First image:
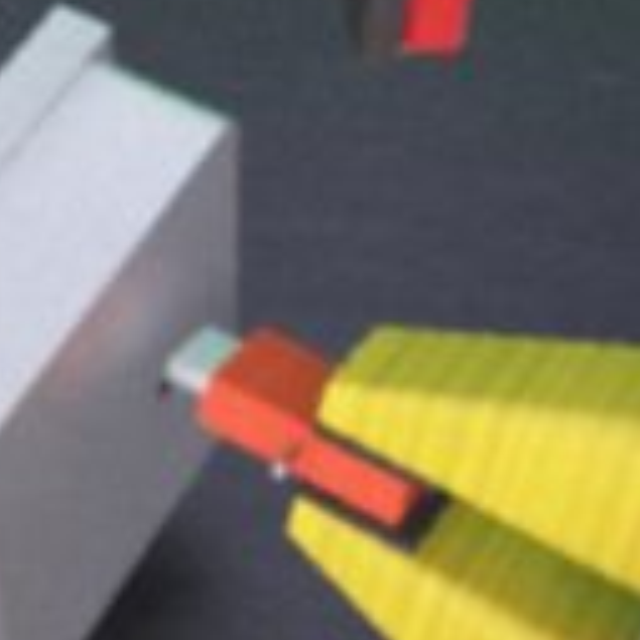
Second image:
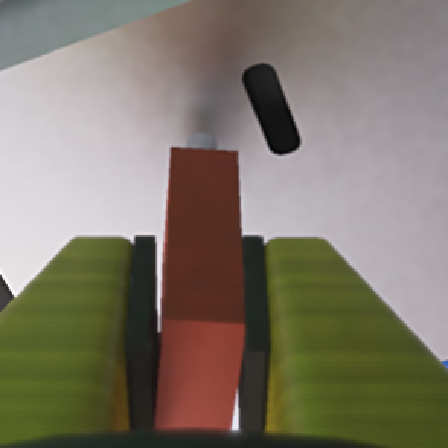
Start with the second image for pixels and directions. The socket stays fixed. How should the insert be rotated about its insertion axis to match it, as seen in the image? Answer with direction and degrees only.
counterclockwise 25 degrees
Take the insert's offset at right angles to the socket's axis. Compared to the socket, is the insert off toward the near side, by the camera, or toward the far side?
Toward the far side, 6 mm.
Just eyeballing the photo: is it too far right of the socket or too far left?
It's too far left.
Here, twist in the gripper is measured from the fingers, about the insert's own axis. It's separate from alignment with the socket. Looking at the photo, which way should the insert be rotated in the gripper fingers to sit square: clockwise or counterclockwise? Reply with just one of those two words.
counterclockwise
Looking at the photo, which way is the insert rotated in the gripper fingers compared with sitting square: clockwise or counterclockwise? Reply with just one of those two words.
clockwise
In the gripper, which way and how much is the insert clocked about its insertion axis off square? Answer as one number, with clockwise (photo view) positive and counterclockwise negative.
4°
